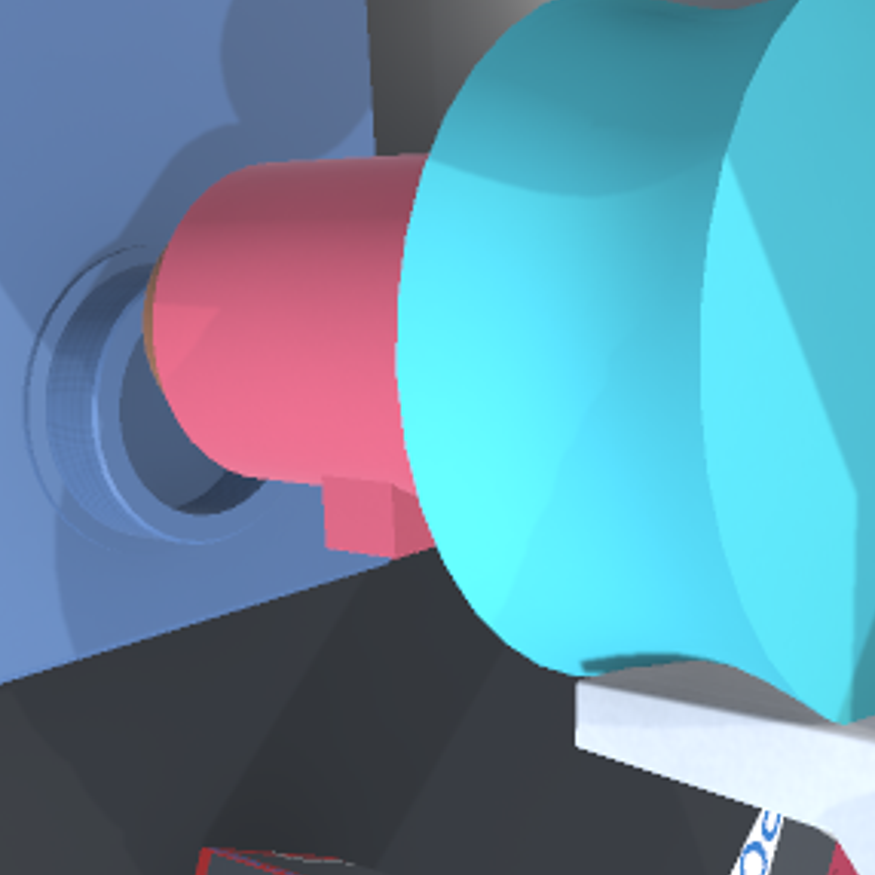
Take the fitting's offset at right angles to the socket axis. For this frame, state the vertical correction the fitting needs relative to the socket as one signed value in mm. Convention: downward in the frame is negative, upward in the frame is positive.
-9.0 mm
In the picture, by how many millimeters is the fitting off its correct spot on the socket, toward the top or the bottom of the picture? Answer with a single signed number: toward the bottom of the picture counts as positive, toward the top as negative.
-9.0 mm
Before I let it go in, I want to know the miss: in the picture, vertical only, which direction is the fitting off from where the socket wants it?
Up
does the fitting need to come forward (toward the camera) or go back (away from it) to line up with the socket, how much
back, 4.3 mm
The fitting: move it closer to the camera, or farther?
Farther
